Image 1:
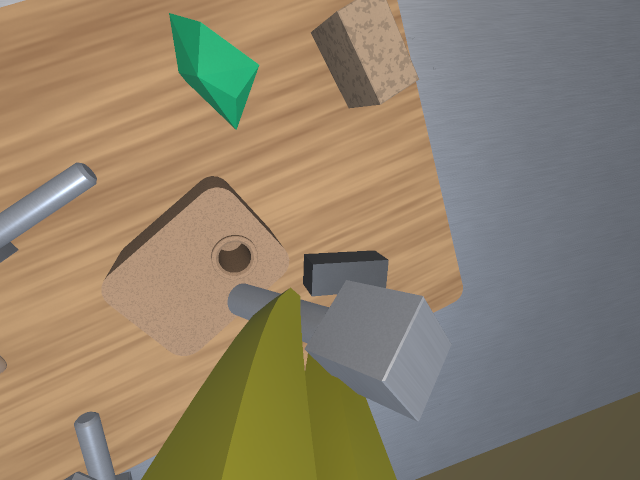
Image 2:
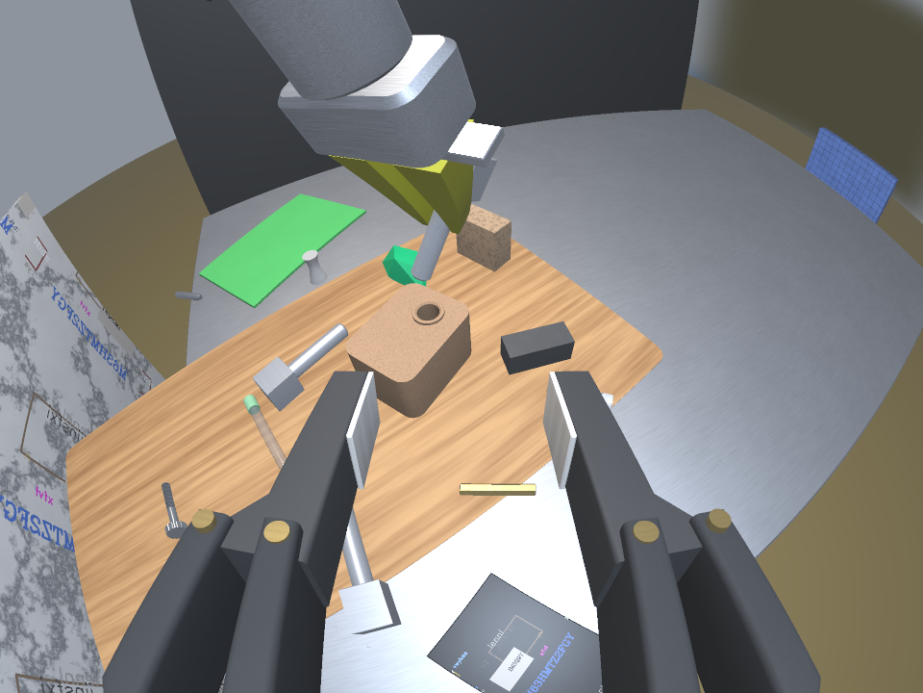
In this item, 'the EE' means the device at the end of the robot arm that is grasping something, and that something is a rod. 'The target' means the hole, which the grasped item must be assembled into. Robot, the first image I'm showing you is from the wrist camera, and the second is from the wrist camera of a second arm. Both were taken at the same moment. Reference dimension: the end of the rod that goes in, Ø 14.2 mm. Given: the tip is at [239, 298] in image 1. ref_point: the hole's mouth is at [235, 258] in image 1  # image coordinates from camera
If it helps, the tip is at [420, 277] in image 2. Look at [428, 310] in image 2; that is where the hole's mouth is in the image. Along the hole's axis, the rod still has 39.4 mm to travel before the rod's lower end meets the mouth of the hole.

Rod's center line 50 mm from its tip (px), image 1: [319, 325]
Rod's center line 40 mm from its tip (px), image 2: [440, 224]
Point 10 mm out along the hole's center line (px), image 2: [426, 301]
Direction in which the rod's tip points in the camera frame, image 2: [-0.37, 0.76, 0.54]
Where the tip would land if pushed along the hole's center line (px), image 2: [426, 316]
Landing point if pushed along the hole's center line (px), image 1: [231, 268]
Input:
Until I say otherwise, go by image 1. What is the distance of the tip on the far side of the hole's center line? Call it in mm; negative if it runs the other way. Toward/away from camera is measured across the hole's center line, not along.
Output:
5
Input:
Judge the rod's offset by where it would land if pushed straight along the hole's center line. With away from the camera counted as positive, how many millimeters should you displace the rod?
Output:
-5 mm
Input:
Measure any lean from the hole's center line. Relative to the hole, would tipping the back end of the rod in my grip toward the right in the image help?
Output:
No
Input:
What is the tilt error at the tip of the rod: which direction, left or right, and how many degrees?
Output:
Left, 29°
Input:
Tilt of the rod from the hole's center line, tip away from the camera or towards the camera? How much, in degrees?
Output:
Away, 2°
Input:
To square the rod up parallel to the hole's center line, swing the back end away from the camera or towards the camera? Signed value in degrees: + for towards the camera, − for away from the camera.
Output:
-2
